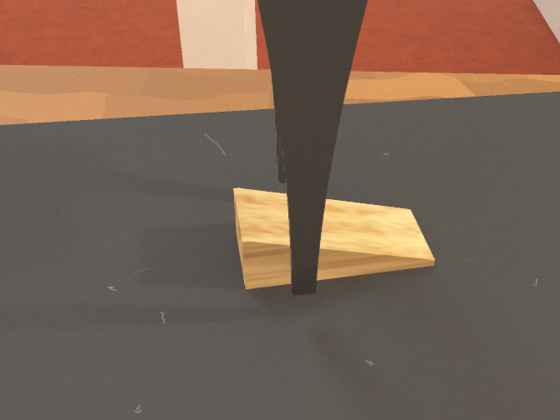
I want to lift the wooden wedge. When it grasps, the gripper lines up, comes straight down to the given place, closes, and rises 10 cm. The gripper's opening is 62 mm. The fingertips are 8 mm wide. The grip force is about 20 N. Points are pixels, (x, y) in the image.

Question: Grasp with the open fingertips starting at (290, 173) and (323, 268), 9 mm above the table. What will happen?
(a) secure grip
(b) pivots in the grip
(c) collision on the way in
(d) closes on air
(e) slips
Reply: a
